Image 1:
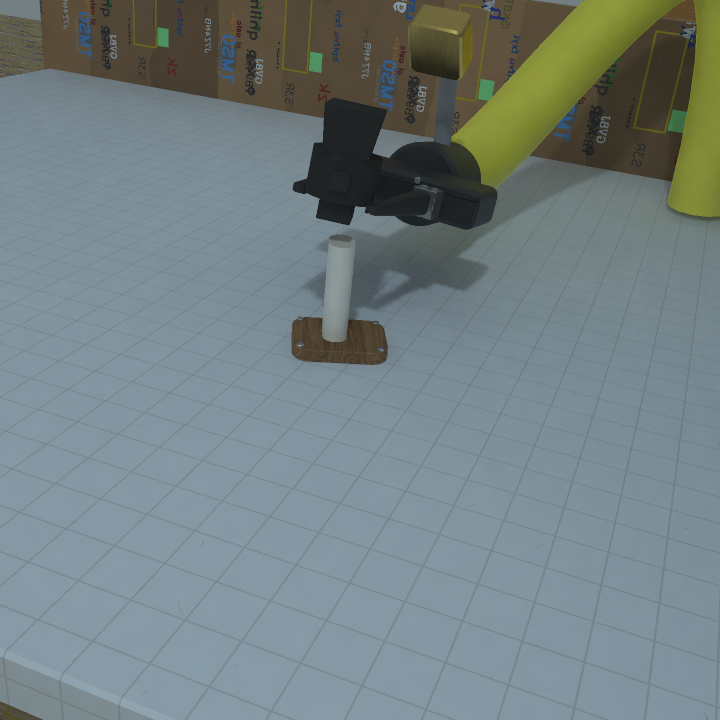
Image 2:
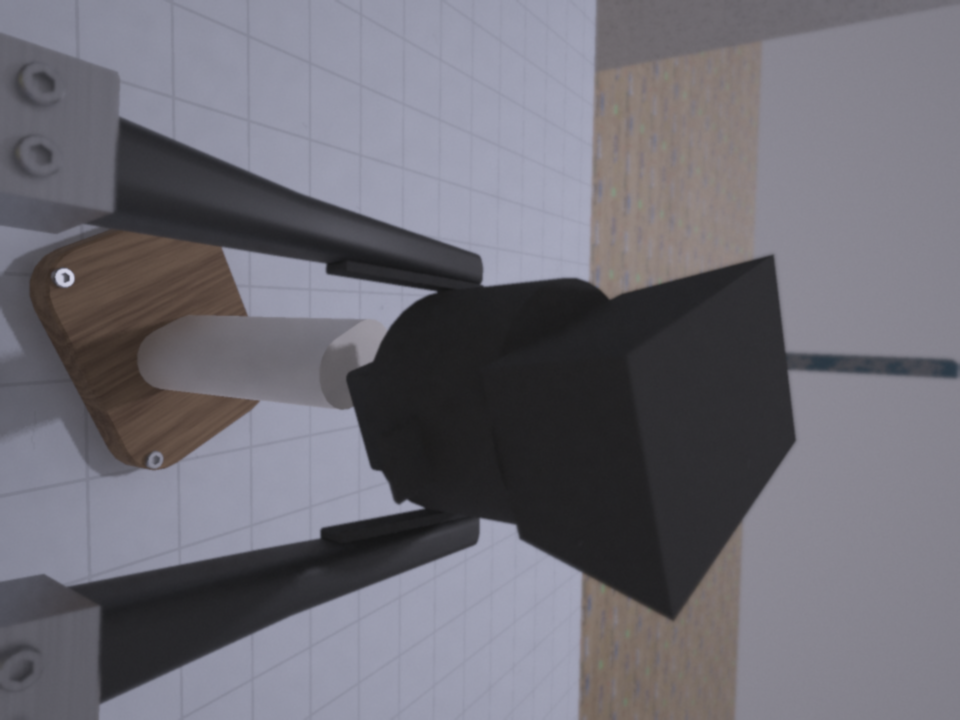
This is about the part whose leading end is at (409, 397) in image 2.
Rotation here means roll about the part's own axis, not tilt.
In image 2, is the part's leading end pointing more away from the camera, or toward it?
Away
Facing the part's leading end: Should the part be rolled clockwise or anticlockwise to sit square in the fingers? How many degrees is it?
20.6 deg anticlockwise
